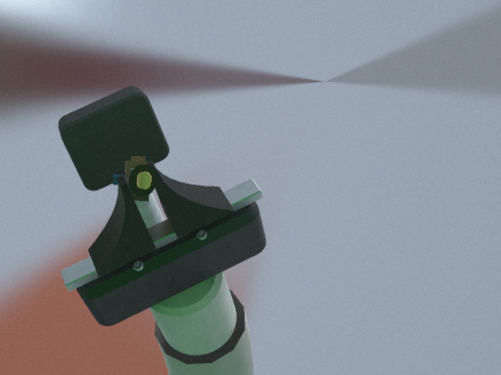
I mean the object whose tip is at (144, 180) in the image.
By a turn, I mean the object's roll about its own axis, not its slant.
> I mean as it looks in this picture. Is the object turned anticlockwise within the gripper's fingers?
no

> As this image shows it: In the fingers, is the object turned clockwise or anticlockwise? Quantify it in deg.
clockwise, 29°

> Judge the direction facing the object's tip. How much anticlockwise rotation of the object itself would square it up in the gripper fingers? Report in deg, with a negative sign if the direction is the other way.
+29
